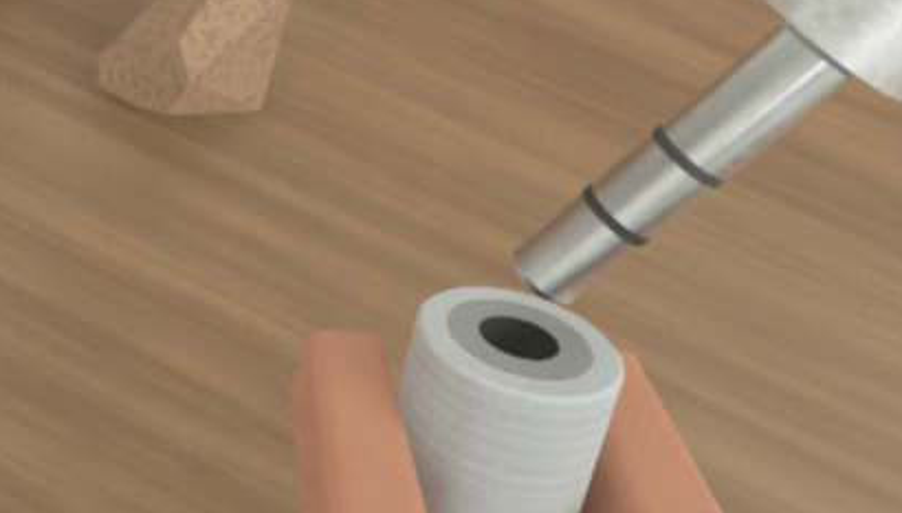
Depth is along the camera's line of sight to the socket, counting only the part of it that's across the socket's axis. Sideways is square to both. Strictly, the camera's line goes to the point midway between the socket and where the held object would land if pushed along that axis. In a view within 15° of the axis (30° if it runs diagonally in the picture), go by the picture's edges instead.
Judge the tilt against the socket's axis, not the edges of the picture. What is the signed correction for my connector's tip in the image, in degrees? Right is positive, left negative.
29°
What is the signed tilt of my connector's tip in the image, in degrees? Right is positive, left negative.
-29°
